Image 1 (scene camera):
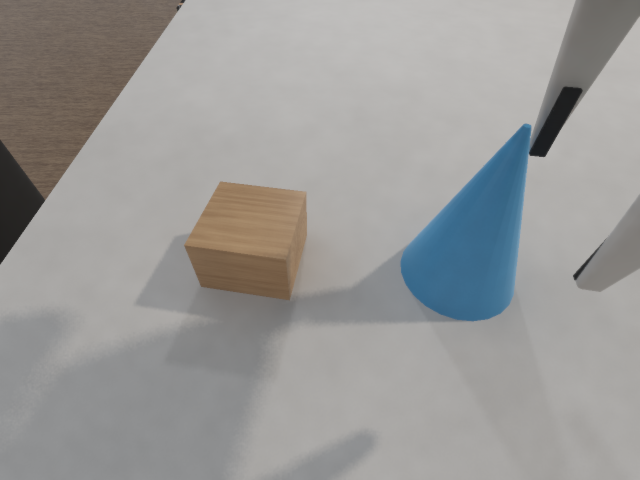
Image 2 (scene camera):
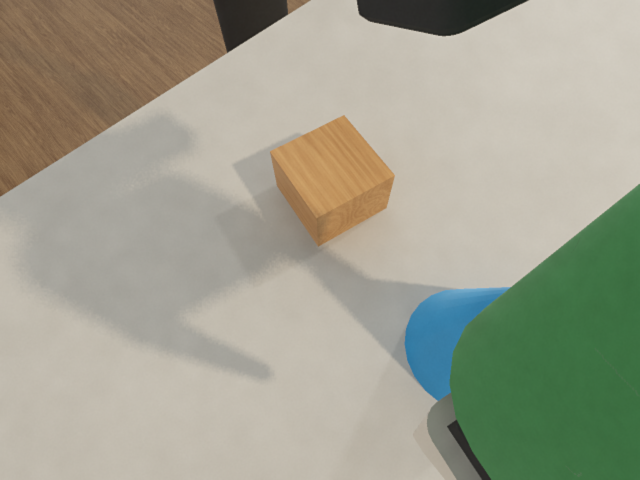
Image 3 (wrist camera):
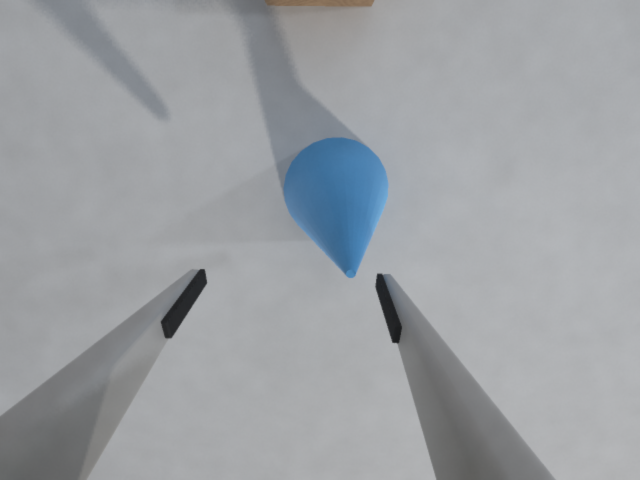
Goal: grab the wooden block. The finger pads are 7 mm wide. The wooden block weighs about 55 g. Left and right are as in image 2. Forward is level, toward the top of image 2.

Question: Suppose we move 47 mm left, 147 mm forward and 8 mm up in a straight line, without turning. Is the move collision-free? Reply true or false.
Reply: true
